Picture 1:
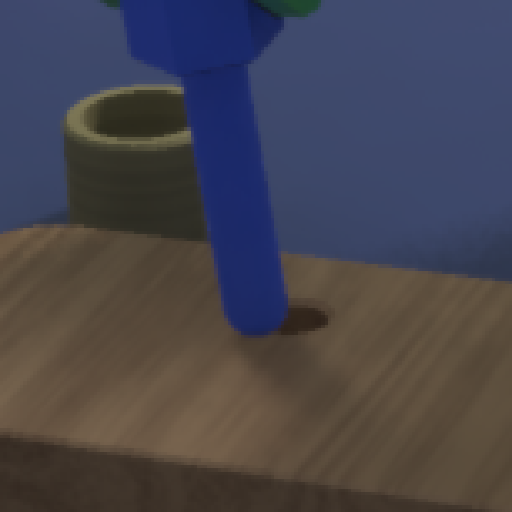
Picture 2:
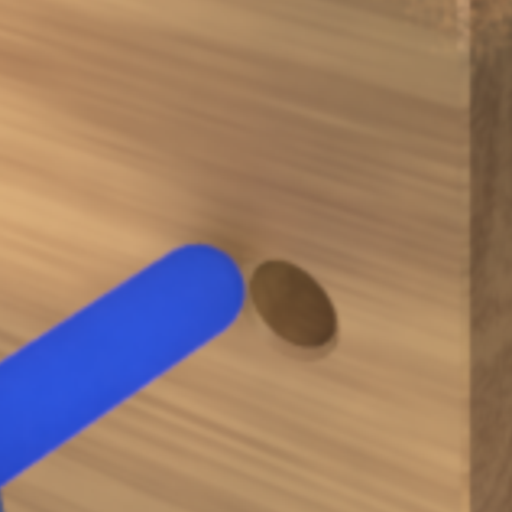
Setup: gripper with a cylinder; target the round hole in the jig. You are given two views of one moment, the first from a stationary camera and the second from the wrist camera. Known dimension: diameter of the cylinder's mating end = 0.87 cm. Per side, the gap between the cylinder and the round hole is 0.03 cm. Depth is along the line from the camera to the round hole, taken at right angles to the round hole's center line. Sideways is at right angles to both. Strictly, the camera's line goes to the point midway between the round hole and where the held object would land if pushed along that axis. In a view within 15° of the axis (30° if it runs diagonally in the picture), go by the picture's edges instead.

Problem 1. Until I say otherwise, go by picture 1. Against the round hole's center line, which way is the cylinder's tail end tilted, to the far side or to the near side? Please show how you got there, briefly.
Leading end at x=260, y=332
30 mm back along its center line: x=224, y=131
If it were straight, that would be at x=249, y=125
The difference has a component of 2.9 px to the near side
At about 3.02 px/mm, that's 2.9 / 3.02 = 1.0 mm
Its tail end leans asin(1.0 / 30) = 2° that way, so its leading end points to the far side
So: Near side

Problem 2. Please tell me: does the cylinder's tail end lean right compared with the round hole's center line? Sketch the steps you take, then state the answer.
Leading end at x=260, y=332
30 mm back along its center line: x=224, y=131
If it were straight, that would be at x=249, y=125
The difference has a component of 25.8 px left
At about 7.68 px/mm, that's 25.8 / 7.68 = 3.4 mm
Its tail end leans asin(3.4 / 30) = 7° that way, so its leading end points right
So: No

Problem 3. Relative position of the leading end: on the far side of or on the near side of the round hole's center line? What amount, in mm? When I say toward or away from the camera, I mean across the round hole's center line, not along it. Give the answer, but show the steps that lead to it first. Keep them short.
Picture 1: leading end at x=260, y=332, round hole at x=293, y=315
Picture 2: leading end at x=226, y=271, round hole at x=287, y=309
Let g be the gap along the axis, d the offset away from picture 1's camera, and s the offset to the right in picture 1
s ≈ -4.5 mm
In picture 1 it looks -2.0 mm out along the axis: 0.9 g + 0.44 d = -2.0
In picture 2 it looks 1.6 mm out along the axis: 0.76 g - 0.57 d + 0.32 s = 1.6
Solving: g = 0.2 mm, d = -5.0 mm
So: Near side, 5.0 mm
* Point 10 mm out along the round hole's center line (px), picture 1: x=290, y=248
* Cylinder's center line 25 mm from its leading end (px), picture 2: x=42, y=395
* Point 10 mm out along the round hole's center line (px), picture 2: x=225, y=369
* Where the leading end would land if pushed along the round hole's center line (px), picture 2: x=227, y=270
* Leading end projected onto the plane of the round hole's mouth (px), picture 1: x=260, y=333

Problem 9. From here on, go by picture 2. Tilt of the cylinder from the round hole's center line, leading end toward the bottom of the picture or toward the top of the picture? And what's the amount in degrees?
Down, 7 degrees

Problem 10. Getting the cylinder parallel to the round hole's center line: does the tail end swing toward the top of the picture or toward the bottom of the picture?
Down
